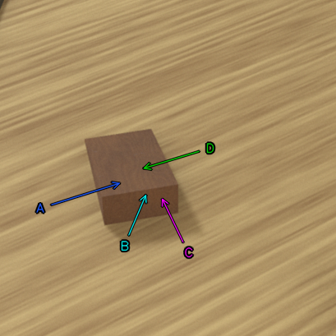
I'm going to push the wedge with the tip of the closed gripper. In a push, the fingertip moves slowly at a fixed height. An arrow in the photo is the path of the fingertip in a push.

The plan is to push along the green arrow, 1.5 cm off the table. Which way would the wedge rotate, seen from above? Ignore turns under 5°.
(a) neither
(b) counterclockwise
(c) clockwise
a

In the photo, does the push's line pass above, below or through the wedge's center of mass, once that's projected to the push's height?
Through it

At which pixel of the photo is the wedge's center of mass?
(131, 177)

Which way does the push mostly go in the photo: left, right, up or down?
left

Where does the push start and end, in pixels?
From (199, 151) to (144, 168)
